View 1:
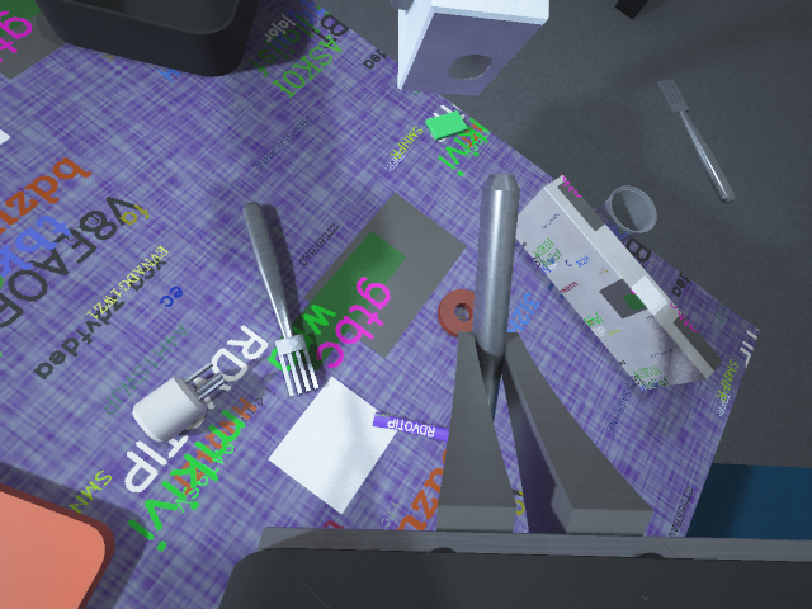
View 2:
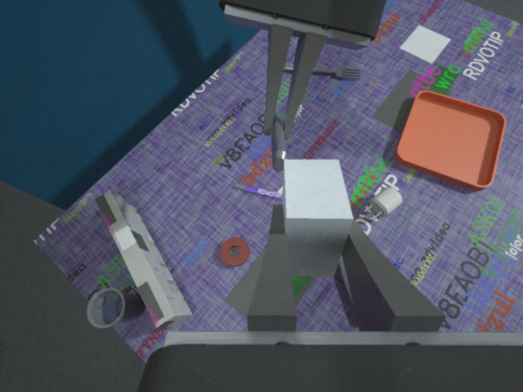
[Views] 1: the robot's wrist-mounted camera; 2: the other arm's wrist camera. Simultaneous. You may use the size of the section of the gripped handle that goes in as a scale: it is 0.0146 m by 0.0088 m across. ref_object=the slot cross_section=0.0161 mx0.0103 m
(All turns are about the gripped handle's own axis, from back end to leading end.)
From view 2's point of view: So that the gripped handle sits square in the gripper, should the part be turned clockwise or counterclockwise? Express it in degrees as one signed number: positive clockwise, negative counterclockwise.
9
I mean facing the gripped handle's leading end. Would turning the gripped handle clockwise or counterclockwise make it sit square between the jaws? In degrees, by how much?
Clockwise, 9°
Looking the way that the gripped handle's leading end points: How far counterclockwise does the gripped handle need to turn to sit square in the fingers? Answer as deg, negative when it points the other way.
9
